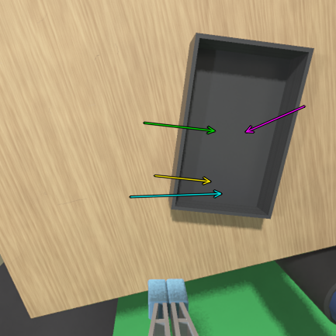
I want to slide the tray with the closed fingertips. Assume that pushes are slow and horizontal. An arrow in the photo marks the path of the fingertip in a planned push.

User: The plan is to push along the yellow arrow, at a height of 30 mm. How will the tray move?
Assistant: It slides, and turns counterclockwise by about 20° (seen from above).
